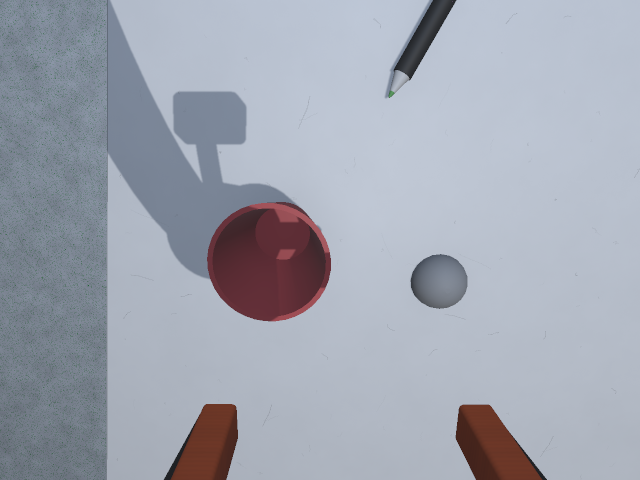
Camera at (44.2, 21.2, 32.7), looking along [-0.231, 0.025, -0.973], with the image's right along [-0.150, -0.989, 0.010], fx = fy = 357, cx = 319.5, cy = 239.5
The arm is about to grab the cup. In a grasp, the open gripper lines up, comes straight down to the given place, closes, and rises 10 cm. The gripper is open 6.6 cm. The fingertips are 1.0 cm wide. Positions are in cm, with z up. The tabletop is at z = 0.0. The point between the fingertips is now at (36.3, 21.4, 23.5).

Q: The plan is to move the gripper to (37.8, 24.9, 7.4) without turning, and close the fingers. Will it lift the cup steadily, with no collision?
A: No.

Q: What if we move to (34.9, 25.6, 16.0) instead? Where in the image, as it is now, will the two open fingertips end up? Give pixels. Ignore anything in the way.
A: (195, 350) and (323, 350)

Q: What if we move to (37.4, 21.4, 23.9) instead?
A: (226, 401) and (460, 402)
